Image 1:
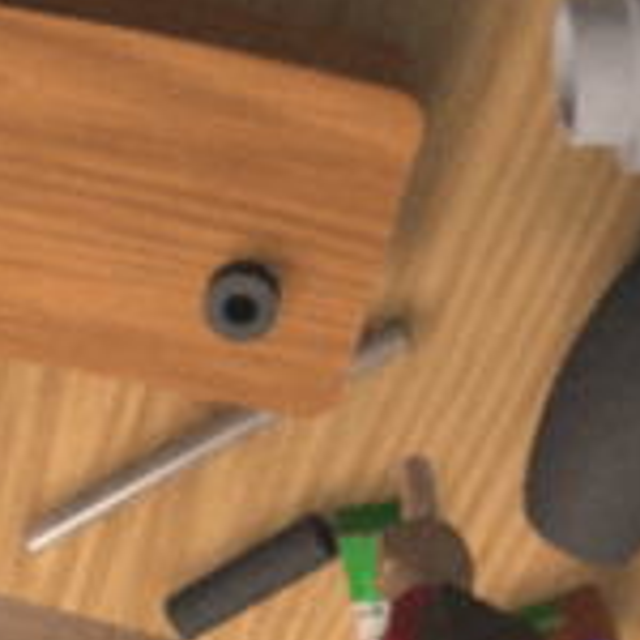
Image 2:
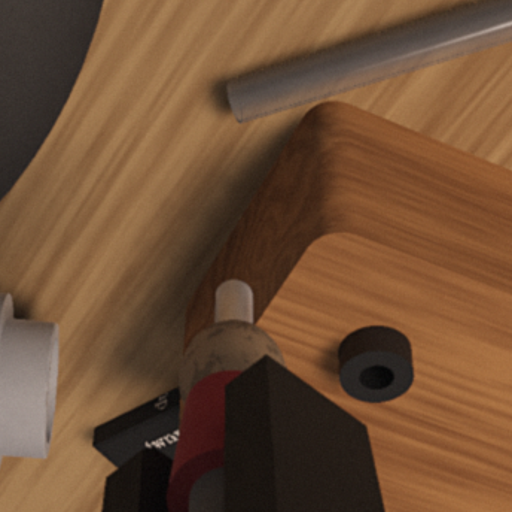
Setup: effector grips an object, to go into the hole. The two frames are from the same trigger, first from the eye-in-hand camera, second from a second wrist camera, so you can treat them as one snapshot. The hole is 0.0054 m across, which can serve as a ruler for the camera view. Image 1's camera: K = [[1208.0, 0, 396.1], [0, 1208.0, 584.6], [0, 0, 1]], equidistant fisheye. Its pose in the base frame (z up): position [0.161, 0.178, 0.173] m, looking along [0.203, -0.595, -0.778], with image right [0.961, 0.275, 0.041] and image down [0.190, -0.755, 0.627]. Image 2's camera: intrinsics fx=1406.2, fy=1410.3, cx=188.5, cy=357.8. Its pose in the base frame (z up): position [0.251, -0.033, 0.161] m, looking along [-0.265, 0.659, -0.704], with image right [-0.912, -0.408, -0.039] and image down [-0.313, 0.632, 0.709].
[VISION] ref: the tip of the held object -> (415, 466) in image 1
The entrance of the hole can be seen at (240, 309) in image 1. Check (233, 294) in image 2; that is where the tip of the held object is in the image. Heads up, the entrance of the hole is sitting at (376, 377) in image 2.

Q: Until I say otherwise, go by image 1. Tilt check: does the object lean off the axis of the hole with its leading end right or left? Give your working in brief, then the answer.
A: Leading end at (415, 466)
20 mm back along its center line: (426, 568)
If it were straight, that would be at (423, 545)
The difference has a component of 5.0 px right
At about 7.17 px/mm, that's 5.0 / 7.17 = 0.7 mm
Its rear end leans asin(0.7 / 20) = 2° that way, so its leading end points left
Final answer: Left

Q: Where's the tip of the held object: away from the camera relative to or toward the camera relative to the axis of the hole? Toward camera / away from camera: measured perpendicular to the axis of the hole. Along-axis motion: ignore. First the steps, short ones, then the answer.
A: Image 1: leading end at (415, 466), hole at (240, 309)
Image 2: leading end at (233, 294), hole at (376, 377)
Let g be the gap along the axis, d the offset away from image 1's camera, and s the offset to the right in image 1
s ≈ 26.5 mm
In image 1 it looks 19.1 mm out along the axis: 0.44 g + 0.89 d - 0.15 s = 19.1
In image 2 it looks -12.5 mm out along the axis: 0.72 g - 0.66 d - 0.23 s = -12.5
Solving: g = 10.2 mm, d = 20.9 mm
Final answer: Away

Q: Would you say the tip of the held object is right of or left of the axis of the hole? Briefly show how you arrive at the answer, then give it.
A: Leading end at (415, 466), hole at (240, 309)
Gap along the axis ≈ 10.0 mm
Pushed straight in, it lands at (412, 431)
Its miss has a component of 173.7 px right
Scale that way ≈ 6.55 px/mm
Offset = 173.7 / 6.55 = 26.5 mm
Final answer: Right

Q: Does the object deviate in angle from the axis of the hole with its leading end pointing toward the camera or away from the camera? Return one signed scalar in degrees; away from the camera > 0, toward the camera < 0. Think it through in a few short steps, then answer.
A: If it were straight, the object would be seen about 33° from end-on
It's seen about 46° from end-on
Its rear end leans 46 - 33 = 13° away from the camera, so its leading end points toward the camera
Final answer: -13
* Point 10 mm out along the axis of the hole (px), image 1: (235, 340)
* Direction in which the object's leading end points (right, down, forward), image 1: [-0.07, -0.78, 0.62]
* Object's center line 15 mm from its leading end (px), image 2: (233, 354)
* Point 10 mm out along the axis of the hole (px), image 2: (380, 426)
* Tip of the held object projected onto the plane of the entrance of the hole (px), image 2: (235, 246)
